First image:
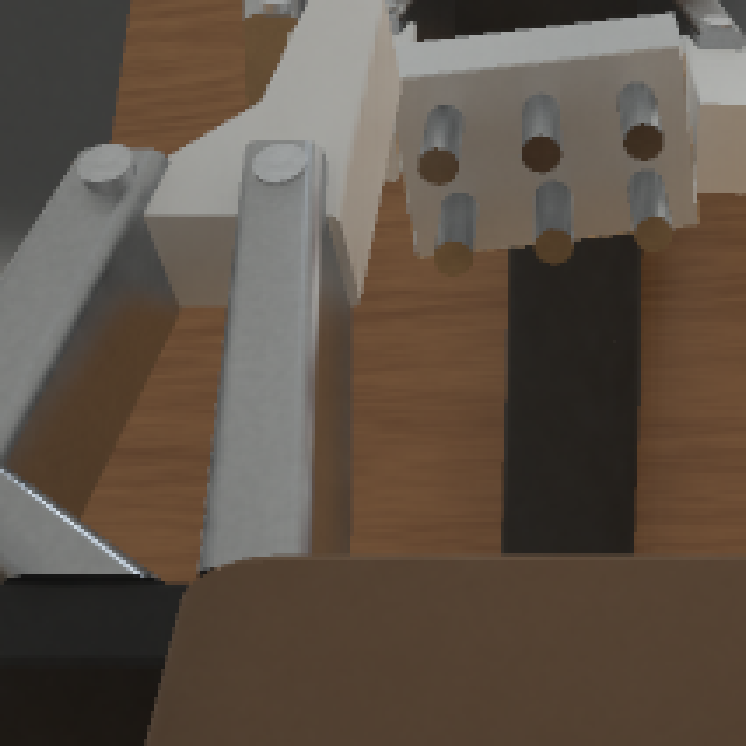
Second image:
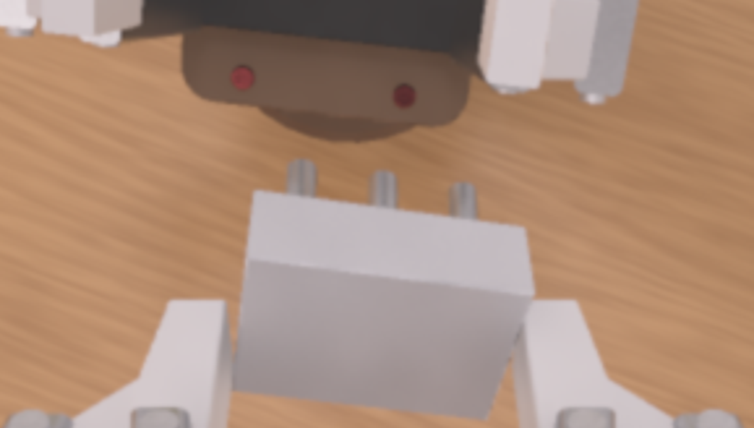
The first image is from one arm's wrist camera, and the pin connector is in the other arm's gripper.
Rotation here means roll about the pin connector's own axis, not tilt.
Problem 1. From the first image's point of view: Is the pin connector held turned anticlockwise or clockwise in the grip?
anticlockwise
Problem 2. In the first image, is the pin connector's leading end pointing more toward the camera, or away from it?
toward
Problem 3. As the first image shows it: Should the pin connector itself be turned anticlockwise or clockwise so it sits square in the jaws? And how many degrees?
clockwise, 10 degrees
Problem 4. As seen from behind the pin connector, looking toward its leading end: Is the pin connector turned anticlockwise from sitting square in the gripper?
no
